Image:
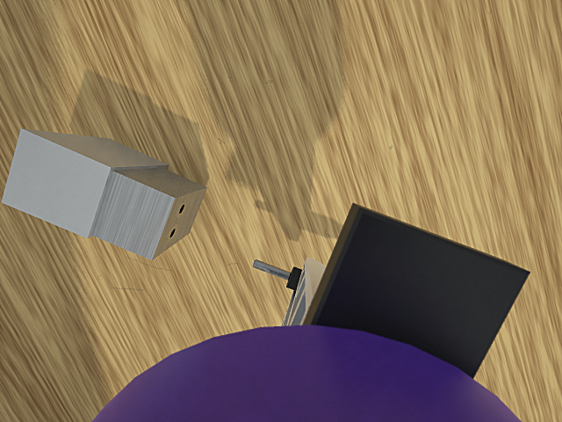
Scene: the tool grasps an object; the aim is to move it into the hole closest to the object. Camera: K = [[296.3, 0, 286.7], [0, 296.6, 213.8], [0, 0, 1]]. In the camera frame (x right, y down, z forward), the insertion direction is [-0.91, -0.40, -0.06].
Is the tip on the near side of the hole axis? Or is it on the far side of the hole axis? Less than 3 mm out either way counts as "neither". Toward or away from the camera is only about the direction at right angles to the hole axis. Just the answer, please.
neither
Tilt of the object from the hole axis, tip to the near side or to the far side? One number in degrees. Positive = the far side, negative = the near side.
4
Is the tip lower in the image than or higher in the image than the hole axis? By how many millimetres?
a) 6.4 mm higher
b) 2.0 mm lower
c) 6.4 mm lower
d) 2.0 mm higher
d
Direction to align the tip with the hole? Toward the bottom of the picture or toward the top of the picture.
Down
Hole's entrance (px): (172, 233)
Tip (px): (253, 262)
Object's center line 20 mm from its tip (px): (294, 278)
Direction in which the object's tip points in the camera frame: [-0.93, -0.36, 0.00]
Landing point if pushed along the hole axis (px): (175, 229)
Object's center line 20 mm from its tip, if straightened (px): (293, 279)
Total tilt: 5 degrees
